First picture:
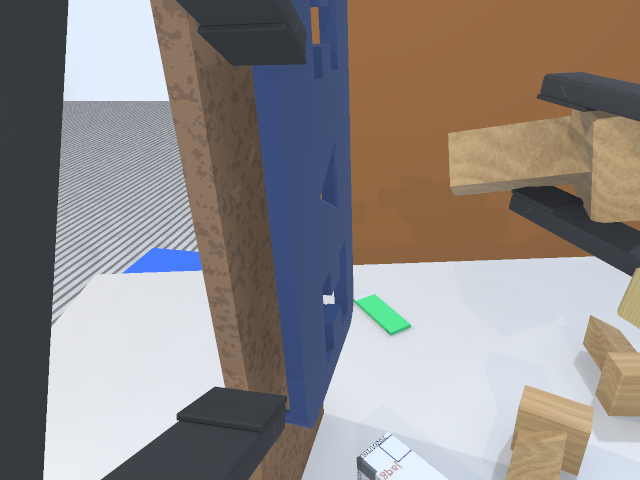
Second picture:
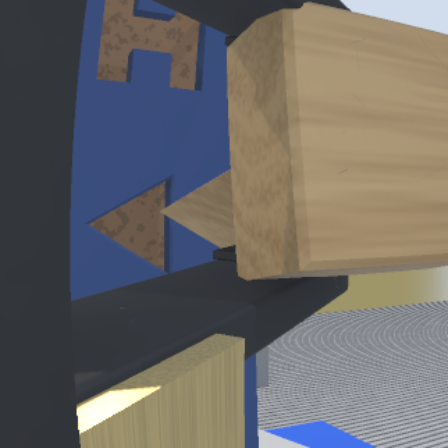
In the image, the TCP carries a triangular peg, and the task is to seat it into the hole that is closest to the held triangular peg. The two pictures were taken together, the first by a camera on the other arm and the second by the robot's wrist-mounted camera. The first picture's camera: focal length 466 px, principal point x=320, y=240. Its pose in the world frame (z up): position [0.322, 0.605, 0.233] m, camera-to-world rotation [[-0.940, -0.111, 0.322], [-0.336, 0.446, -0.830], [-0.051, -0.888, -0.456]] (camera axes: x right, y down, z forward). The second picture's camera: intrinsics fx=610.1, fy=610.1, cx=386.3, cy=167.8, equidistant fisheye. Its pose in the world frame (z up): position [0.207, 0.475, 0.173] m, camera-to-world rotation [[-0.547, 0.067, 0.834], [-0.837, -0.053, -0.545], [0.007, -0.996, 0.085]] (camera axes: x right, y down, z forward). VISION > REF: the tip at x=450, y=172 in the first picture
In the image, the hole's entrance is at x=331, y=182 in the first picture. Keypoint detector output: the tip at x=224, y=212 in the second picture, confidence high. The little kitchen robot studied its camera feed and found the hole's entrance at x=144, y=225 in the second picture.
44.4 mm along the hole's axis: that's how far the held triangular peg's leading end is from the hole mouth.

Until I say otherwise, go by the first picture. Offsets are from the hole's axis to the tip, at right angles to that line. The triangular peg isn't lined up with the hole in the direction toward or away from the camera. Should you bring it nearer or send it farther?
Nearer
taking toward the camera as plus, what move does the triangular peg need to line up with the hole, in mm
+5 mm
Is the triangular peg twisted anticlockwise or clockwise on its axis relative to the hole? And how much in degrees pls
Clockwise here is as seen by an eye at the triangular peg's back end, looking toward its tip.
1 degree anticlockwise
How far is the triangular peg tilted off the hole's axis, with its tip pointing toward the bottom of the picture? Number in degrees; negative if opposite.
9
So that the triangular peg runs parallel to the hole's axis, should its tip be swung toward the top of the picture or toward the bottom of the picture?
Up
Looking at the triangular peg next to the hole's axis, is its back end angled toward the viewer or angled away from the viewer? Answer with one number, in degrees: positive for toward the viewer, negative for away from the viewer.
3
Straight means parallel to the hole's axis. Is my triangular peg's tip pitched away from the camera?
Yes.
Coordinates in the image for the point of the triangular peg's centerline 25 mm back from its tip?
x=523, y=163
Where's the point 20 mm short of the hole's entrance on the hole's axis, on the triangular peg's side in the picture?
x=382, y=184
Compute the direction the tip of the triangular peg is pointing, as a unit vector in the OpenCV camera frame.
[-0.94, 0.07, 0.33]
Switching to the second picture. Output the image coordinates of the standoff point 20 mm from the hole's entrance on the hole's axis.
x=164, y=227
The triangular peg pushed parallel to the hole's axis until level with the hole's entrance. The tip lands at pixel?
x=166, y=212
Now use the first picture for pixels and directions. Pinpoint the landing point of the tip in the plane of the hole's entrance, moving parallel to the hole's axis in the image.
x=335, y=167
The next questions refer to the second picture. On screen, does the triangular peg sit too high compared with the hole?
Yes
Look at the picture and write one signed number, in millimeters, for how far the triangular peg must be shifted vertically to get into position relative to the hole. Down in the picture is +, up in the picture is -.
+4 mm
